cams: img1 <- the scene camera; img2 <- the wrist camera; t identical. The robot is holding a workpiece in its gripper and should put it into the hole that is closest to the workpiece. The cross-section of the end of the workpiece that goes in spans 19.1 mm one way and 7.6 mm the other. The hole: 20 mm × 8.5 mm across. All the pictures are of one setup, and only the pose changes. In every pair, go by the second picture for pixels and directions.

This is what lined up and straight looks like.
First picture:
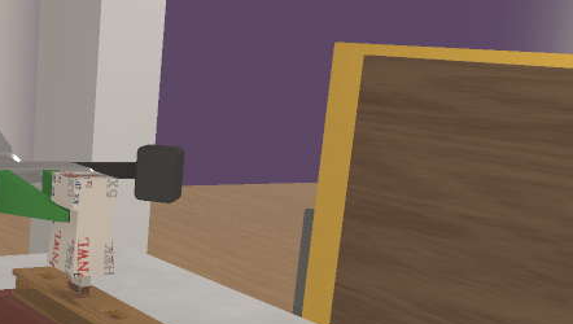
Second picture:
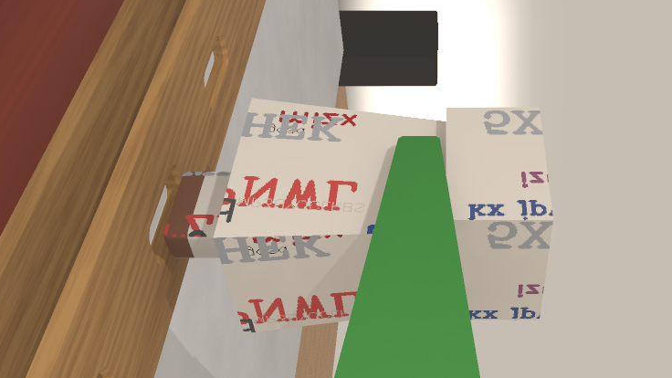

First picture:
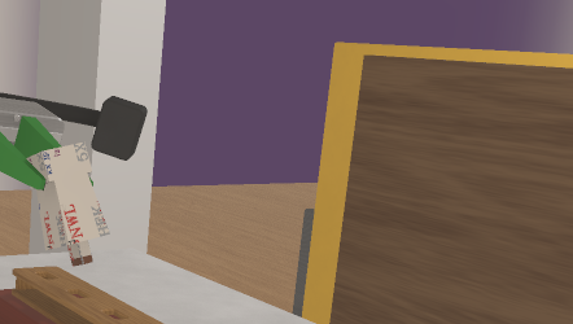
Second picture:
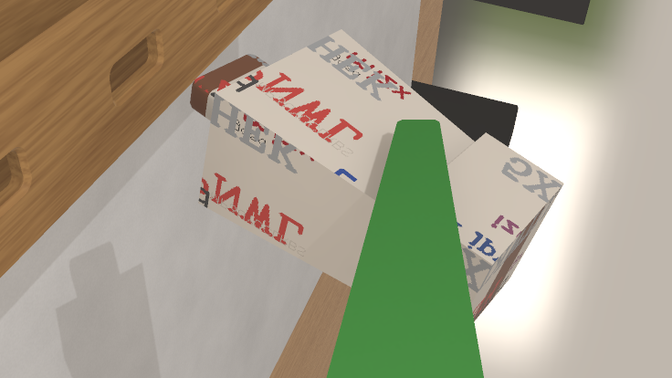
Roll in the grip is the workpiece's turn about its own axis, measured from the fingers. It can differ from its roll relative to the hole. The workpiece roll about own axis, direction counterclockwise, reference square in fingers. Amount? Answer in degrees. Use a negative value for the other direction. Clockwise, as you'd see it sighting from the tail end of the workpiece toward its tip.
-12
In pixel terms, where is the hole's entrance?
(138, 66)
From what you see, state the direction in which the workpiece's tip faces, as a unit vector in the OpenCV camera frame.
[-0.81, -0.55, 0.20]

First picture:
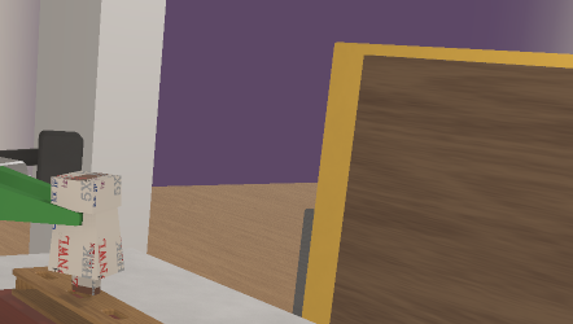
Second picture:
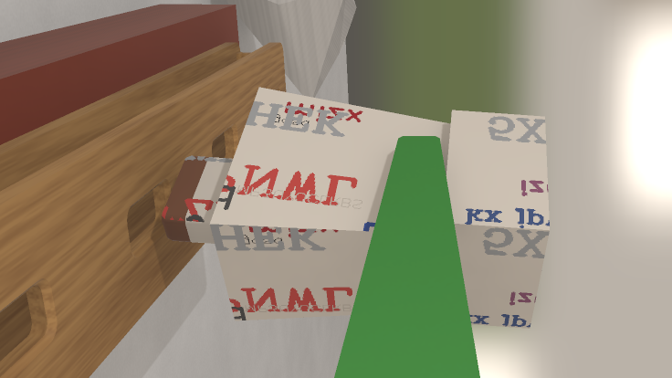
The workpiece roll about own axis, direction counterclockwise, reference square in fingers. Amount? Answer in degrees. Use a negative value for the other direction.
0
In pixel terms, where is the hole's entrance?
(151, 216)
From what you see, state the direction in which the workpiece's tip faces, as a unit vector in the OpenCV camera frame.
[-1.00, -0.07, 0.01]

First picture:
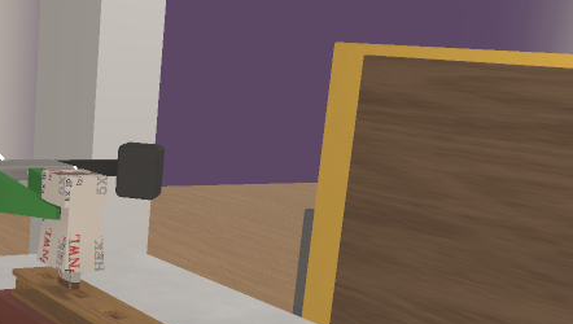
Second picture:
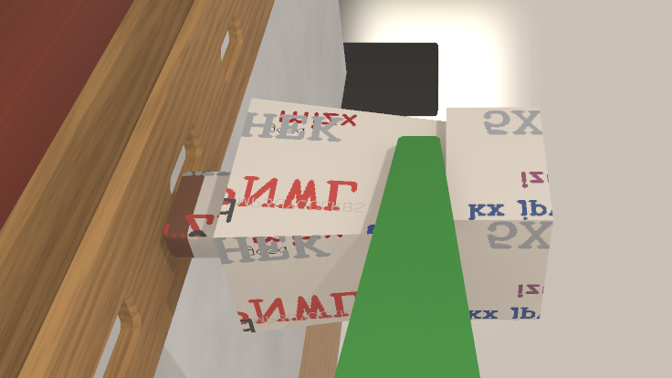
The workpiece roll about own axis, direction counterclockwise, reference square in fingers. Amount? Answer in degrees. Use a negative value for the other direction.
0
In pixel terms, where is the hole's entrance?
(186, 168)
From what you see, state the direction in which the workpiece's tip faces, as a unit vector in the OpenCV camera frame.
[-1.00, 0.00, 0.00]

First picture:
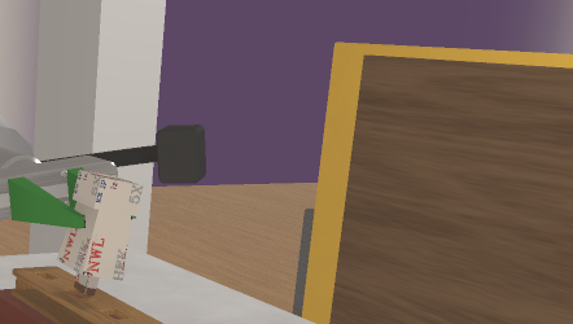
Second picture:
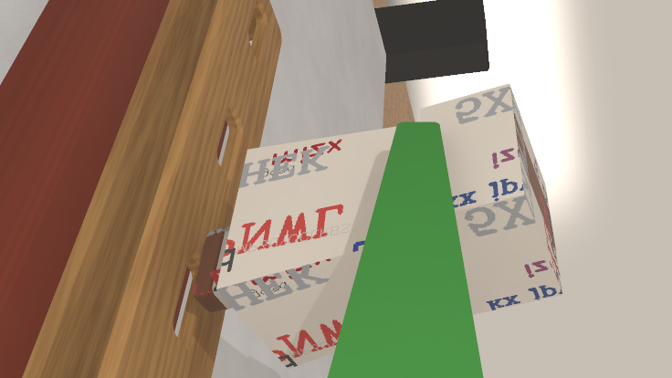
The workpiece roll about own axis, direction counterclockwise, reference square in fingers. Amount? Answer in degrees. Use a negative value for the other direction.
0
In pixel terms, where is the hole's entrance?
(191, 298)
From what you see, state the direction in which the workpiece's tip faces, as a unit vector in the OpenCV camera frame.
[-0.95, 0.24, 0.21]
